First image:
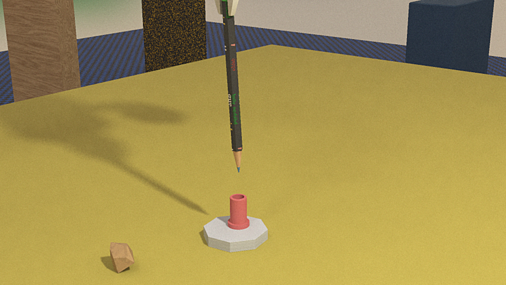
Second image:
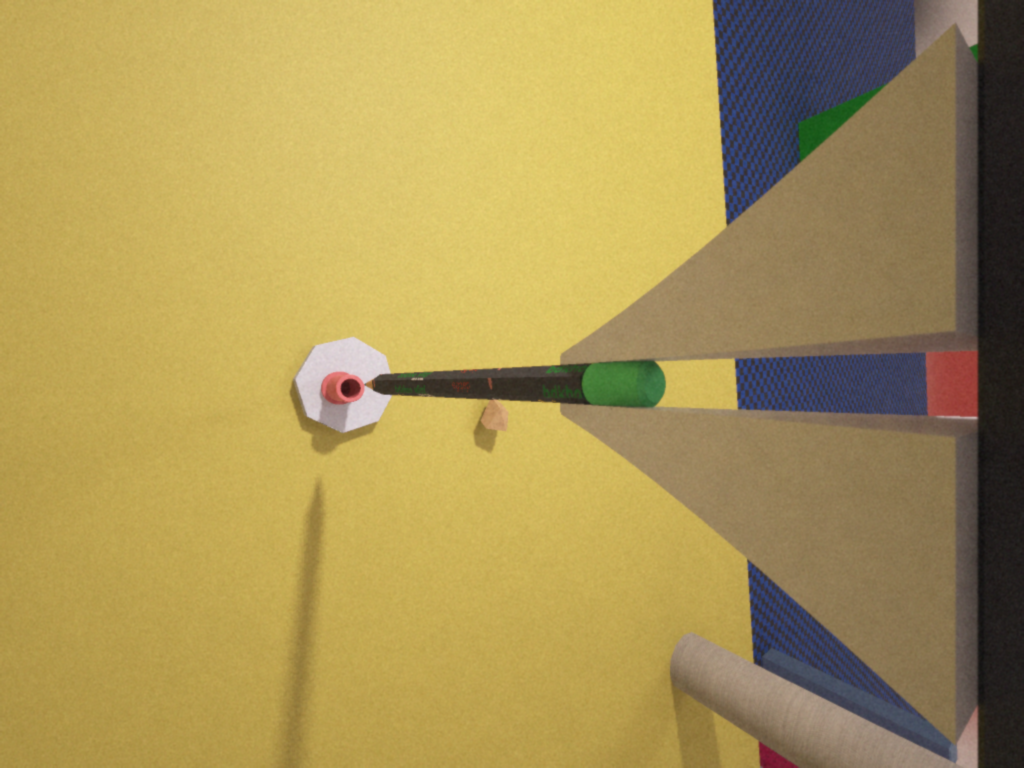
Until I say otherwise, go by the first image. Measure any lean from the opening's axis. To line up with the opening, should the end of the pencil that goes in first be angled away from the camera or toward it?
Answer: toward
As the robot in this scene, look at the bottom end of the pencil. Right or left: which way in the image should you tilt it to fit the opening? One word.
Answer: left
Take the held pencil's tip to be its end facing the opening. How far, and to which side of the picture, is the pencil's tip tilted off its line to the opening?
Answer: 3° to the right
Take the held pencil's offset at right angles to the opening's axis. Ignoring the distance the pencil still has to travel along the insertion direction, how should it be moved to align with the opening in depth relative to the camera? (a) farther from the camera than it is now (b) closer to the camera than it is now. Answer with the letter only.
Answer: a
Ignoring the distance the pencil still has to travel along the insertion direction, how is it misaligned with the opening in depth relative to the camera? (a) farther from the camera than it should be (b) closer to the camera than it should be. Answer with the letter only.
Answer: b
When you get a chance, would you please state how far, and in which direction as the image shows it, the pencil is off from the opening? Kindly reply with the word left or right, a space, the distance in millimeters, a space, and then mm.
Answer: right 0.8 mm
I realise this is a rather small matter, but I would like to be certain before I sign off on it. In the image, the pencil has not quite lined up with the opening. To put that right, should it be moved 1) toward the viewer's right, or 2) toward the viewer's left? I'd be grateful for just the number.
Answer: 2
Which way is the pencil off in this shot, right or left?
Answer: It's off to the right.
